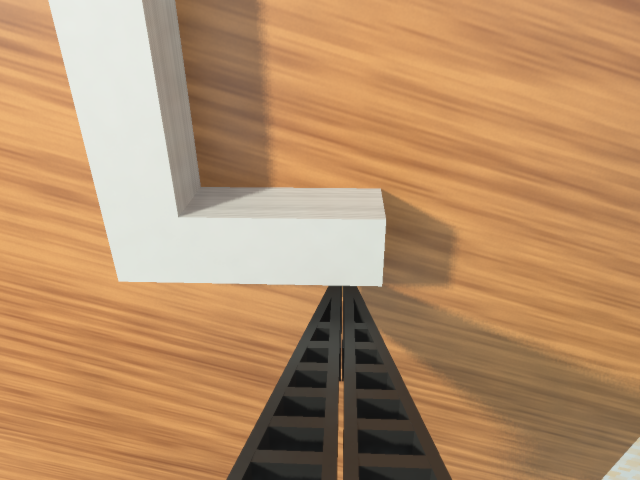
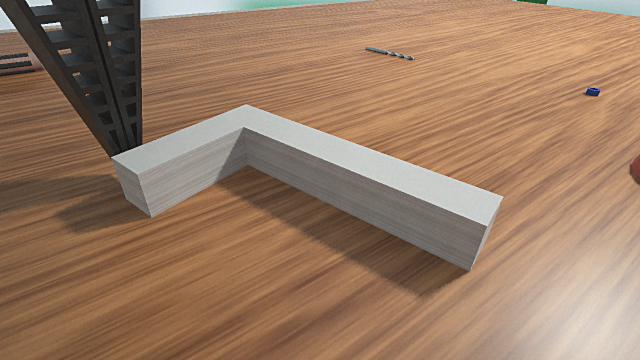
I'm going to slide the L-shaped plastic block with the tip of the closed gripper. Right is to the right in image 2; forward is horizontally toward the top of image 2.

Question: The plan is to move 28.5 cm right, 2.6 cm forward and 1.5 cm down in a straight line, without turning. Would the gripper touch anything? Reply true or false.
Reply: true
